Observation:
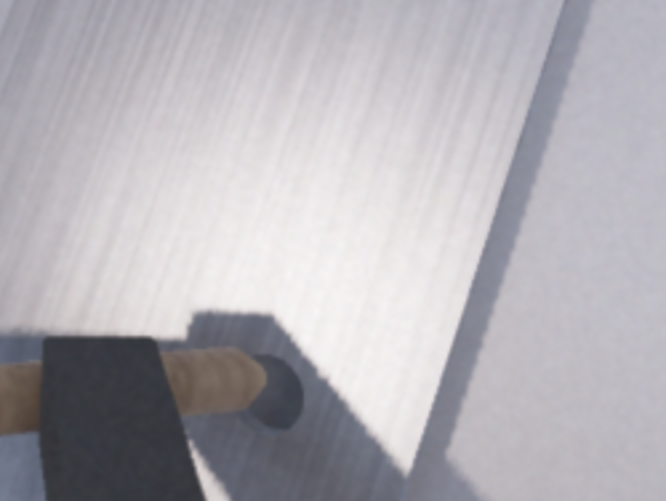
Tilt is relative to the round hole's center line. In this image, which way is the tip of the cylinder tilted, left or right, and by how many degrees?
Right, 31 degrees

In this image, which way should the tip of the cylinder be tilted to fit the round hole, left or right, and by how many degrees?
Left, 31 degrees

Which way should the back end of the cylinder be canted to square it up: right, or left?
It should be canted right.

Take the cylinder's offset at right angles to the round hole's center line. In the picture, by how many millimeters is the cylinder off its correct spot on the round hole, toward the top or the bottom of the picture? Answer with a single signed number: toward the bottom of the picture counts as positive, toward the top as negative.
-2 mm

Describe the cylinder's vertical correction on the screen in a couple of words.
Move it down
